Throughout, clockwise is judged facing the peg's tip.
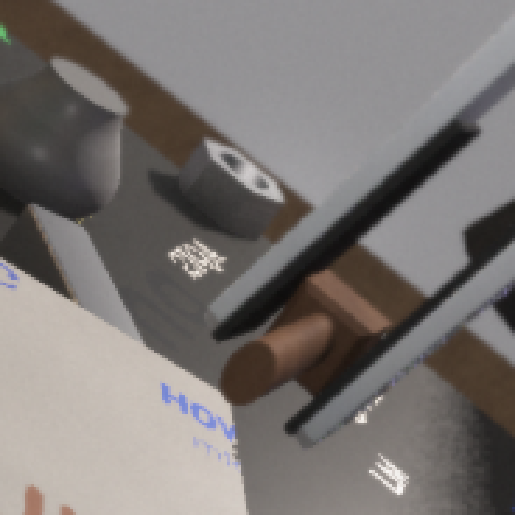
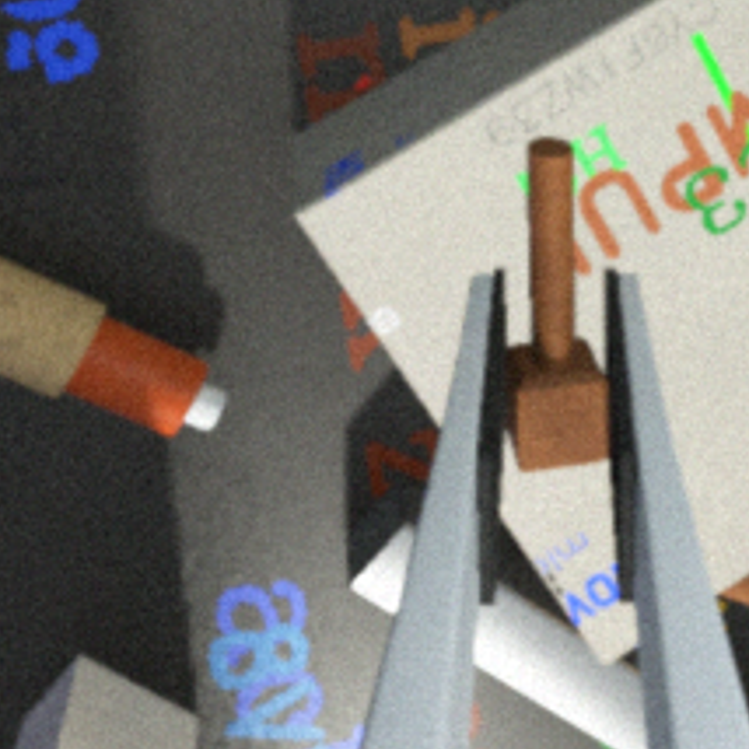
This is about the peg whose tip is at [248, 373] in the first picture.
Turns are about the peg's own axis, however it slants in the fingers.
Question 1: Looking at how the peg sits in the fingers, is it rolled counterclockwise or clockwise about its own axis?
counterclockwise
